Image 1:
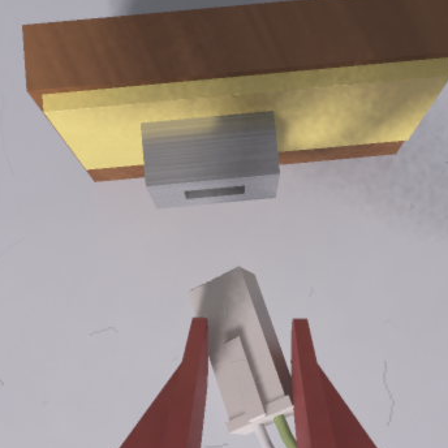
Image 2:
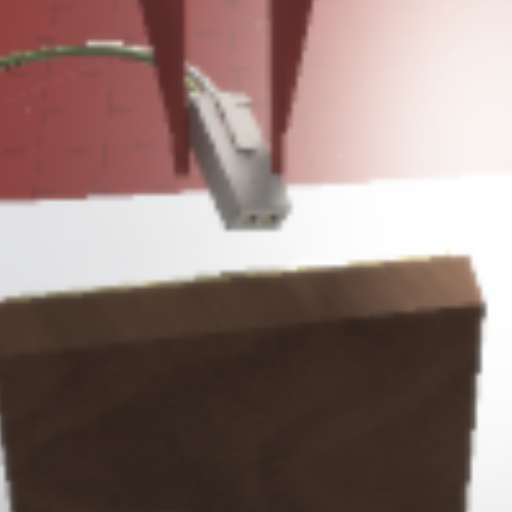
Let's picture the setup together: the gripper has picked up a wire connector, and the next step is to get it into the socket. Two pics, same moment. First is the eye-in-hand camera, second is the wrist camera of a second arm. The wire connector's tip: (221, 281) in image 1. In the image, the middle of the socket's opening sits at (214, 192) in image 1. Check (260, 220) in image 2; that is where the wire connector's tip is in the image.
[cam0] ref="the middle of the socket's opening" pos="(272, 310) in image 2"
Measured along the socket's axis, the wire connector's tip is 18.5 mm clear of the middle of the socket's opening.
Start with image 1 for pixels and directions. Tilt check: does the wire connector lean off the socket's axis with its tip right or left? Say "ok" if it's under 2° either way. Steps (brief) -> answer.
Tip at (221, 281)
20 mm back along its center line: (254, 379)
If it were straight, that would be at (231, 387)
The difference has a component of 23.5 px right
At about 5.44 px/mm, that's 23.5 / 5.44 = 4.3 mm
Its back end leans asin(4.3 / 20) = 12° that way, so its tip points left
So: Left
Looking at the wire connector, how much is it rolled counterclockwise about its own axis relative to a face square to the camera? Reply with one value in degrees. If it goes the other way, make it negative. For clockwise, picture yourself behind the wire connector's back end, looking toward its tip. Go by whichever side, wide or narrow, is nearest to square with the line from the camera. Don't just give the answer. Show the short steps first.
Across its tip, its midline runs from (196, 294) to (247, 269)
Square to the camera, that would run from (192, 291) to (249, 272)
So it's rolled about 21° counterclockwise
So: 21
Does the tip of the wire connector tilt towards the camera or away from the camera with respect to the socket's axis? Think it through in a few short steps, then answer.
If it were straight, the wire connector would be seen about 83° from end-on
It's seen about 69° from end-on
Its back end leans 83 - 69 = 14° towards the camera, so its tip points away from the camera
So: Away
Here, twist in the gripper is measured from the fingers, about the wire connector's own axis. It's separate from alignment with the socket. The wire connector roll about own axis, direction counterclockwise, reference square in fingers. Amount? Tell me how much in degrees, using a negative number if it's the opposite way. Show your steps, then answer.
Across its tip, its midline runs from (196, 294) to (247, 269)
Square in the fingers, that would run from (192, 290) to (249, 273)
So it's rolled about 26° counterclockwise
So: 26
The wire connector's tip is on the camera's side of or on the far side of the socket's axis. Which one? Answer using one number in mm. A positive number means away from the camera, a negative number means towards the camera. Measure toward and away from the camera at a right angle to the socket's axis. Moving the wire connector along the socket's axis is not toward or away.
-5.2
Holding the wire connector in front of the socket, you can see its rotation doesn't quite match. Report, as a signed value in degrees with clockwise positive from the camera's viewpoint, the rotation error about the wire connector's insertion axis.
-23 degrees
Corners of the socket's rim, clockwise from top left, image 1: (183, 191), (244, 185), (244, 193), (186, 199)
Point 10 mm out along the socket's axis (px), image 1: (219, 242)
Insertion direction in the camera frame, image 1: [-0.09, -0.99, 0.11]
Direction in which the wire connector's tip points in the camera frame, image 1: [-0.31, -0.89, 0.34]
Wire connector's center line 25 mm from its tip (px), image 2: (216, 118)
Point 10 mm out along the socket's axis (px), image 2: (265, 272)
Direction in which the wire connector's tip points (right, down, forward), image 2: [0.39, 0.73, -0.56]
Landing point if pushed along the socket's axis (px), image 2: (273, 288)
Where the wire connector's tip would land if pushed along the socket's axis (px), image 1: (212, 186)
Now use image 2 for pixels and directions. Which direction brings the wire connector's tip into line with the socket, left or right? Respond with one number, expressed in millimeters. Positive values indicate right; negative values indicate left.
-0.9
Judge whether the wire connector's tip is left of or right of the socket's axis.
Right
